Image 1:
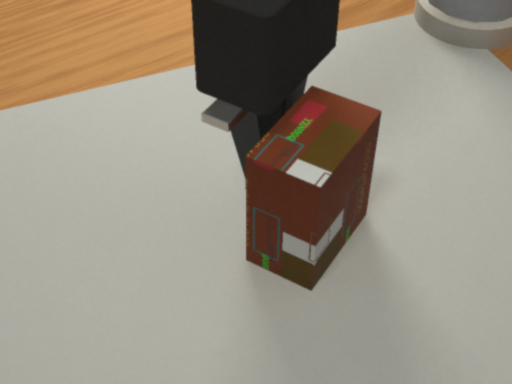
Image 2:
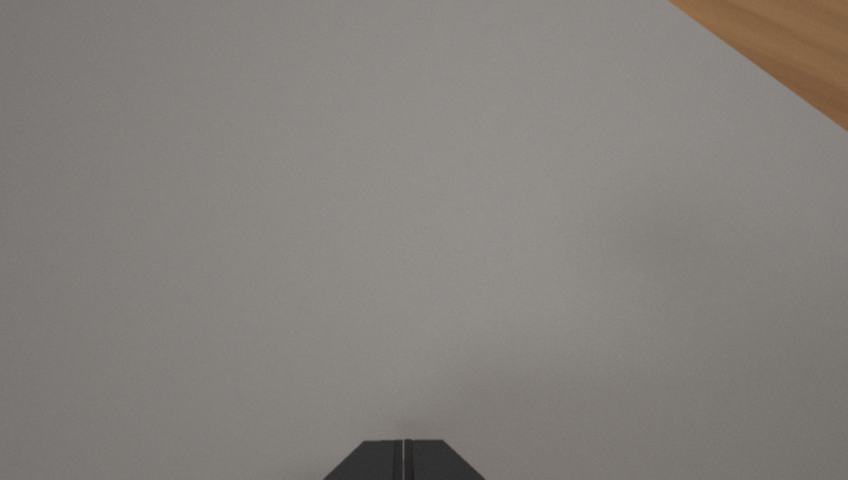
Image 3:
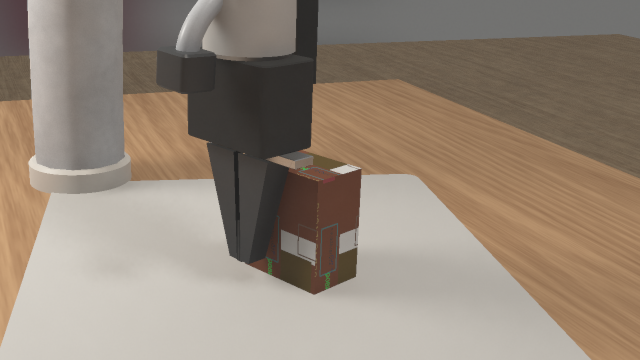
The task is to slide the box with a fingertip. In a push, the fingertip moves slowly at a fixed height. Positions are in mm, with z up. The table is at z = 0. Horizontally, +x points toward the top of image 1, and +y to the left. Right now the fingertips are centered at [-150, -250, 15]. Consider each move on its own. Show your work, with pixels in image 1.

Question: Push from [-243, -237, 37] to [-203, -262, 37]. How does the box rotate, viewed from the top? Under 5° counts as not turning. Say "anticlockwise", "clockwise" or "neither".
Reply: Center of mass: [311, 188]
Path: [241, 277] to [288, 218]
The line of the push goes through the center of mass.
That leaves almost no lever to turn it.
Answer: neither

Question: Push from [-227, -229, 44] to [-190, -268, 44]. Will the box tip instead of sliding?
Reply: Center of mass: [311, 188]
Path: [226, 243] to [299, 193]
The push is 44 mm up, and the edge of the base is 36 mm past the center of mass.
Tipping takes table friction over about 0.8, and most tables have less.
Answer: No.
